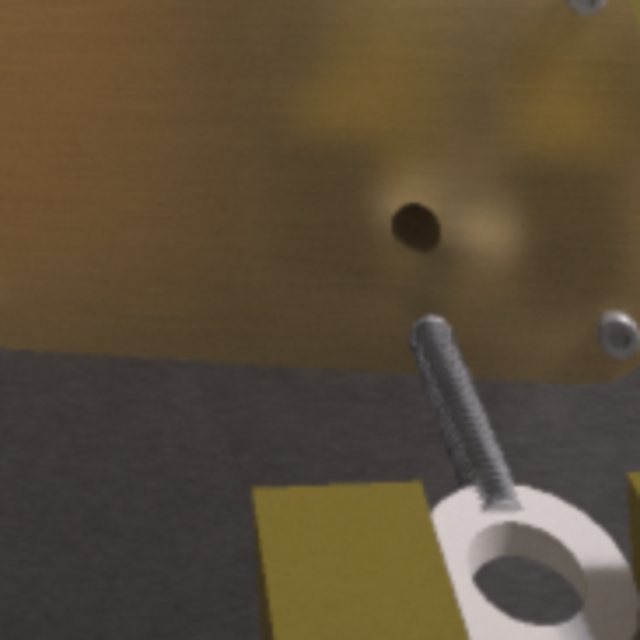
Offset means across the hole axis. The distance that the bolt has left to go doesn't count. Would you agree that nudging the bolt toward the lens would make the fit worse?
No
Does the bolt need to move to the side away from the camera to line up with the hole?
No
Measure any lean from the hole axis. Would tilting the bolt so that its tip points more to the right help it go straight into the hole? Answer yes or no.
yes
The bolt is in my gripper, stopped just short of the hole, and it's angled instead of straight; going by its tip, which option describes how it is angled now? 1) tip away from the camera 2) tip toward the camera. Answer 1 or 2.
2
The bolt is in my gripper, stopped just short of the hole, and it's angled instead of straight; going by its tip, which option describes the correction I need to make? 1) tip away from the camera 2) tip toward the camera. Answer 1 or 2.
1
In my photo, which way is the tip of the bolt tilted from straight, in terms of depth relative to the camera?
Toward the camera
